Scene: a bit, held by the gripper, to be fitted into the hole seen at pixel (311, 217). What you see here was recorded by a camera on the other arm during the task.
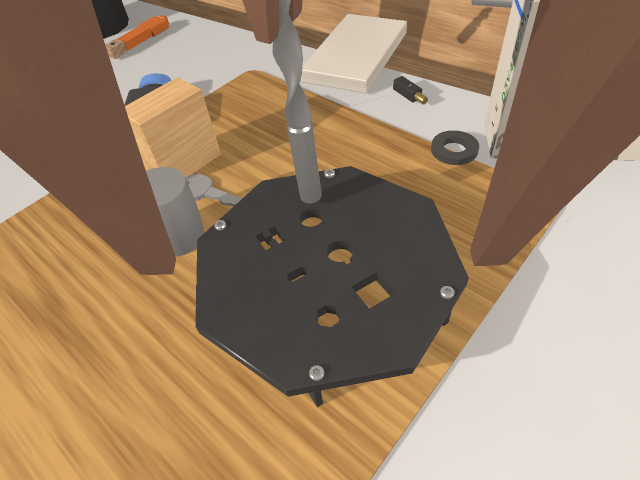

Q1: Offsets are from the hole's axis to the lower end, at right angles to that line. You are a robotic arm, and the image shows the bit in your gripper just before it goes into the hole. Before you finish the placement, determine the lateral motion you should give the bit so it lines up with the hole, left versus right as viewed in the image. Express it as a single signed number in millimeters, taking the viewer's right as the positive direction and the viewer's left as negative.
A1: -1.3 mm
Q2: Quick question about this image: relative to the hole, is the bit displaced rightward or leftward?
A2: It's displaced rightward.
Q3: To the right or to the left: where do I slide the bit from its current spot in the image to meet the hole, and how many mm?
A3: To the left, 1.3 mm
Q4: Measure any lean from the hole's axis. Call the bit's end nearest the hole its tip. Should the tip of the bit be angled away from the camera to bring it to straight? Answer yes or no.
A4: no
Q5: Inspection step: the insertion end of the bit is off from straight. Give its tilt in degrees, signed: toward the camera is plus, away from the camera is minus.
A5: -2°
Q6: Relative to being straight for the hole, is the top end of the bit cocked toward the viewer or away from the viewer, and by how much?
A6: Toward the viewer, 2°
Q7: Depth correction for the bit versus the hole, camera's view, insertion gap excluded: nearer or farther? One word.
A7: nearer
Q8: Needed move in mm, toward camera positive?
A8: 10.0 mm
